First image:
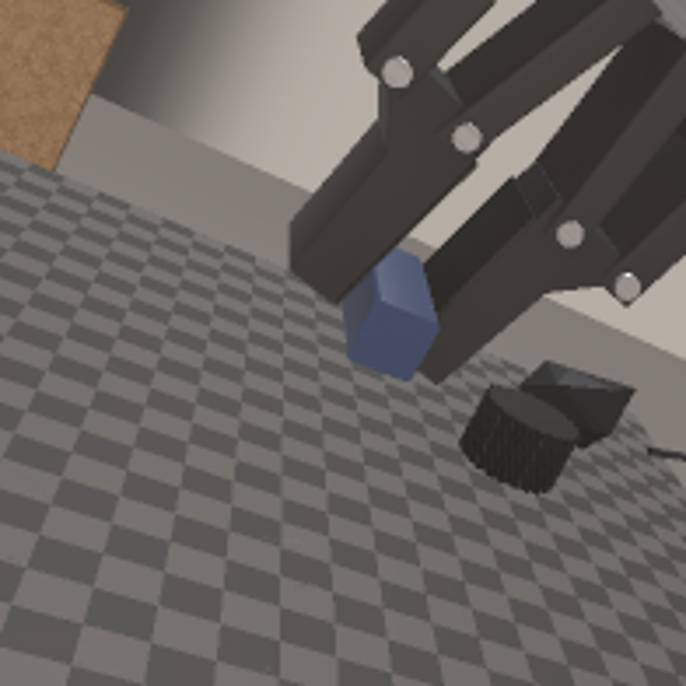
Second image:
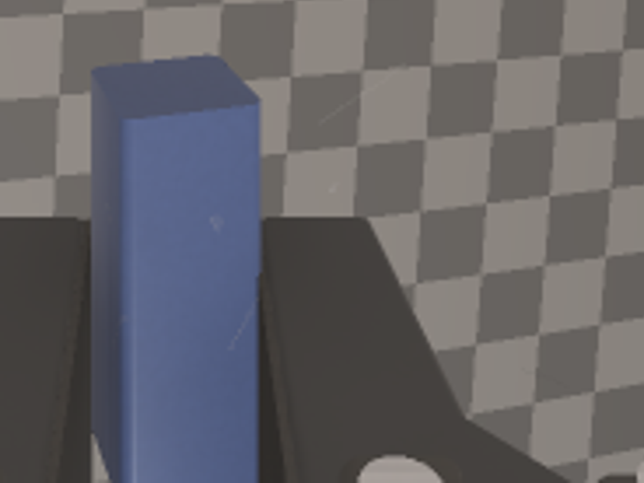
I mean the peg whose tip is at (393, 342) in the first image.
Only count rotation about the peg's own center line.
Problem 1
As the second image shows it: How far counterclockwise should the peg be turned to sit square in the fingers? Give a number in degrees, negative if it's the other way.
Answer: -17

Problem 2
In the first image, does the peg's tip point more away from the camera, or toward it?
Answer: toward
